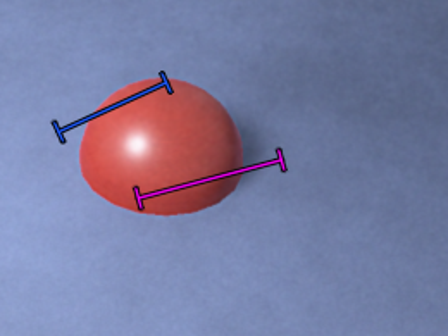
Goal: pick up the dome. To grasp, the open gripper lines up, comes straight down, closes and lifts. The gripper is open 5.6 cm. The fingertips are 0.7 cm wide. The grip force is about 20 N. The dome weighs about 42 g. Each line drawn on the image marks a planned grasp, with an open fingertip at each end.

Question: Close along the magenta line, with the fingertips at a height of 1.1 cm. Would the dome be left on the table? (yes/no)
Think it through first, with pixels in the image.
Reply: Open fingertips: (138, 198) and (281, 160)
Way in: clear.
The fingers overlap it by 0.8 cm from their tips.
They only catch its edge, so the first finger pushes it aside.
Answer: yes
